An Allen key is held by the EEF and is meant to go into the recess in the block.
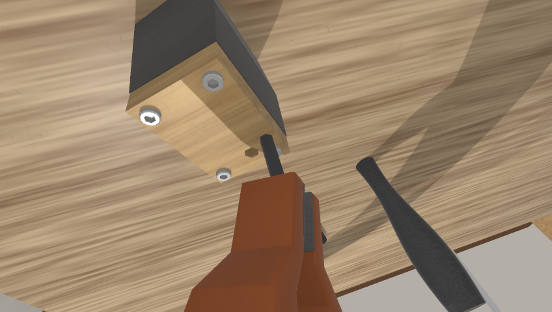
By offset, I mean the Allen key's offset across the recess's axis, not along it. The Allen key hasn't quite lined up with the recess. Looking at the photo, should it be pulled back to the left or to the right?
It should be pulled back to the left.

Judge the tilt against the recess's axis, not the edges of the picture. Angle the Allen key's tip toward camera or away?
away

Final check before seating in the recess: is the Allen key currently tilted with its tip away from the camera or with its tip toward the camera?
It is tilted with its tip 5° toward the camera.

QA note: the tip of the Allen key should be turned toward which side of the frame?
Right

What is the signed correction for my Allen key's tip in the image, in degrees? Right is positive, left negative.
5°

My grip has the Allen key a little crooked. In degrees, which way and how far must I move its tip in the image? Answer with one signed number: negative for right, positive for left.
-5°

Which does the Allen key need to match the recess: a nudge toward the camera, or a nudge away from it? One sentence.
It needs a nudge away from the camera.

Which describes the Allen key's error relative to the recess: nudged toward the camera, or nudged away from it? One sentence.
It's nudged toward the camera.
